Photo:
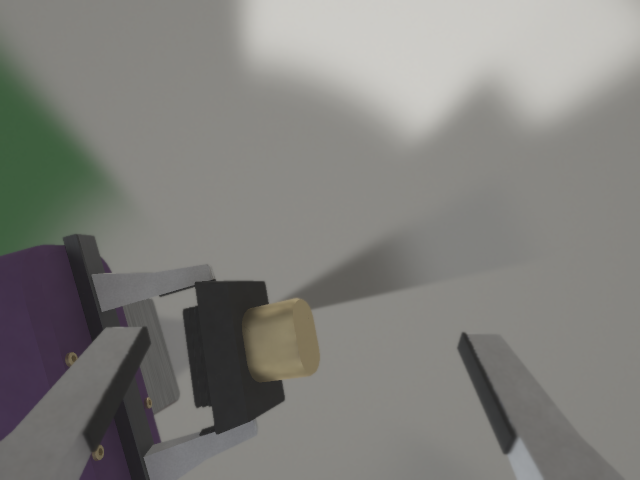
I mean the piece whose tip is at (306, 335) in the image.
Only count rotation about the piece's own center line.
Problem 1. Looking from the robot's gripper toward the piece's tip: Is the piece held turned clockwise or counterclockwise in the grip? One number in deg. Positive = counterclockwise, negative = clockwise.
+10
